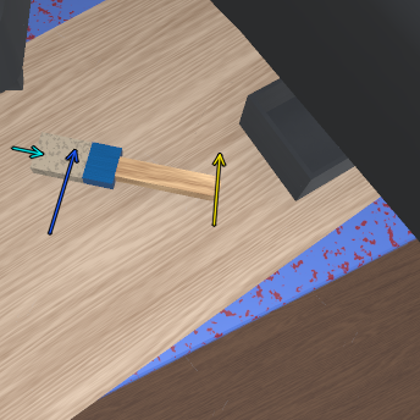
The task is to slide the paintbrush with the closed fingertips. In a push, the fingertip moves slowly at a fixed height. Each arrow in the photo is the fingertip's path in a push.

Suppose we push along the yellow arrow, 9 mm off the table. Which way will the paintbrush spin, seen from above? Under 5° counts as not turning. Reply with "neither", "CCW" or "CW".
CCW

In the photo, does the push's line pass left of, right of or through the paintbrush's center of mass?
Right of it

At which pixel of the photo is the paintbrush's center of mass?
(116, 168)

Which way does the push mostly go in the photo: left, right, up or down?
up

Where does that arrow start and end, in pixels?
From (214, 224) to (219, 154)
